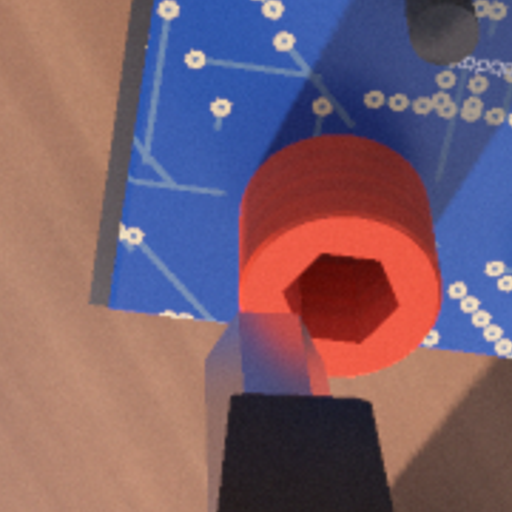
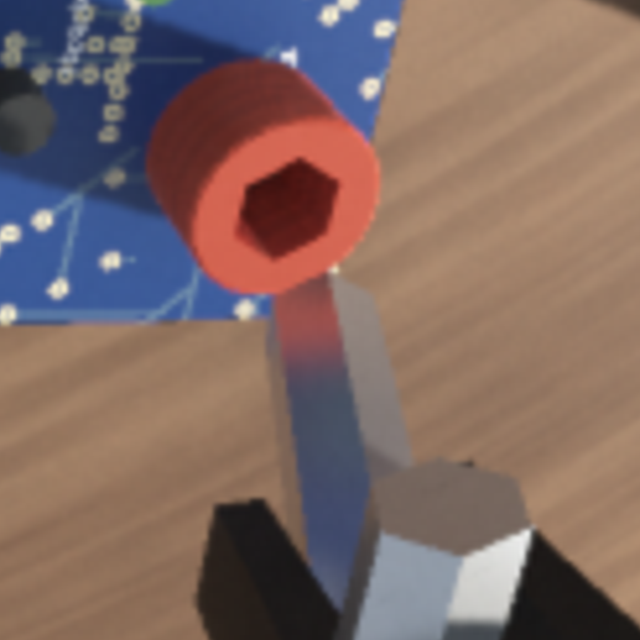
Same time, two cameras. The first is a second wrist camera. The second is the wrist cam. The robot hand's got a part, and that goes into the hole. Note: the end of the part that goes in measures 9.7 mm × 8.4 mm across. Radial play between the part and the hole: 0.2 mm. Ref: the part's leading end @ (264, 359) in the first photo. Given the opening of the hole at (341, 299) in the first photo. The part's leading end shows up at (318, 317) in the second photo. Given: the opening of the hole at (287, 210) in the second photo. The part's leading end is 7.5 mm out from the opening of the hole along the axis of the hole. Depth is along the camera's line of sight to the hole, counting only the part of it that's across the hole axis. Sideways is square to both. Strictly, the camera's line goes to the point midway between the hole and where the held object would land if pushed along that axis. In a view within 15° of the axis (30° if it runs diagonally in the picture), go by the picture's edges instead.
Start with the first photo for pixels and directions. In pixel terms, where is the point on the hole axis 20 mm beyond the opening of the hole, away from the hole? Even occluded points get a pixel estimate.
(353, 457)

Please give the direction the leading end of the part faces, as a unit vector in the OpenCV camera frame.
[-0.09, -0.22, 0.97]

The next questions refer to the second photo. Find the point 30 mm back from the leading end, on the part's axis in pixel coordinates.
(356, 532)

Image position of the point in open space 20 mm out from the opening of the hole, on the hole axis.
(379, 329)

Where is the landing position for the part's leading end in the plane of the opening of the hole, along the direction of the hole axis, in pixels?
(287, 273)

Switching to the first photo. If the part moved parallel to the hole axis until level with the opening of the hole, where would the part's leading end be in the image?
(264, 304)

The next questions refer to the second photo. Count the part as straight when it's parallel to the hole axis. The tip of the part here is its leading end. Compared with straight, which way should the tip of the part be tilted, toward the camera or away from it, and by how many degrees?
Toward the camera, 11°

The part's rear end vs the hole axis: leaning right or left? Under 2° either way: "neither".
left

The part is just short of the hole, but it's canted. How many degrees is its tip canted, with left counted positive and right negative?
-12°

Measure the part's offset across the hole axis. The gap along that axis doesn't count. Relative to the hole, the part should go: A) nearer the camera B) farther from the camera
A

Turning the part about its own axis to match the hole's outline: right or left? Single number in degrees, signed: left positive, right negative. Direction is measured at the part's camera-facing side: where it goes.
-5

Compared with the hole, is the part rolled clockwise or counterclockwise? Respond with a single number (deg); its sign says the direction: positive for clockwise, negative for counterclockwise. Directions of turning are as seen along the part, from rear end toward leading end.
-5
